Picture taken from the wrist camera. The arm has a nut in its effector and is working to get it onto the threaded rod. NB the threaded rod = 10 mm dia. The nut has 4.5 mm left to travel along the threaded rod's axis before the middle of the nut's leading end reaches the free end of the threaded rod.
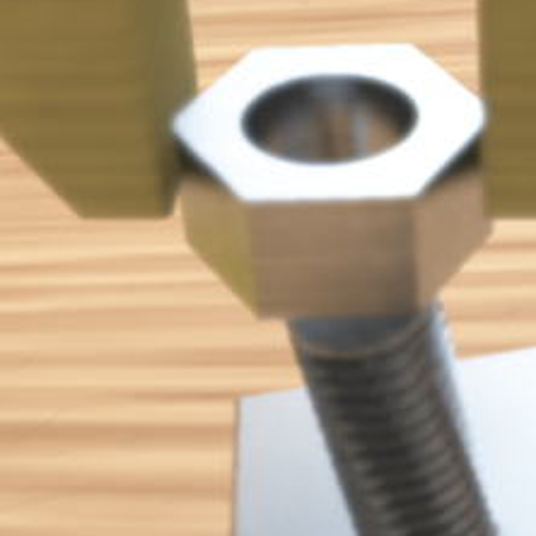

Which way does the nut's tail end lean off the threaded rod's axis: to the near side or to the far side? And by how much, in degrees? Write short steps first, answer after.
If it were straight, the nut would be seen about 52° from end-on
It's seen about 56° from end-on
Its tail end leans 56 - 52 = 4° to the far side, so its leading end points to the near side
Final answer: 4° to the far side
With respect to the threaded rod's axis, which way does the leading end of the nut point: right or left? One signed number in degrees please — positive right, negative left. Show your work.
Leading end at (341, 241)
10 mm back along its center line: (328, 95)
If it were straight, that would be at (300, 107)
The difference has a component of 30.9 px right
At about 17.55 px/mm, that's 30.9 / 17.55 = 1.8 mm
Its tail end leans asin(1.8 / 10) = 10° that way, so its leading end points left
Final answer: -10
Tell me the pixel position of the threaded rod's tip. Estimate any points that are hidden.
(357, 296)
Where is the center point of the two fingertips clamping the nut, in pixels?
(336, 159)
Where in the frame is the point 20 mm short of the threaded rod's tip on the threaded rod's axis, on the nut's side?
(274, 25)
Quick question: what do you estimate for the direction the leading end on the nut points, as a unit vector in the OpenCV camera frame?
[0.00, 0.72, 0.69]
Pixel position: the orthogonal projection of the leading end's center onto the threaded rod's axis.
(340, 241)
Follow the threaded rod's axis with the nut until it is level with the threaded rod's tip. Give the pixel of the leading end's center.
(357, 296)
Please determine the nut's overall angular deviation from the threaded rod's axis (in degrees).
11
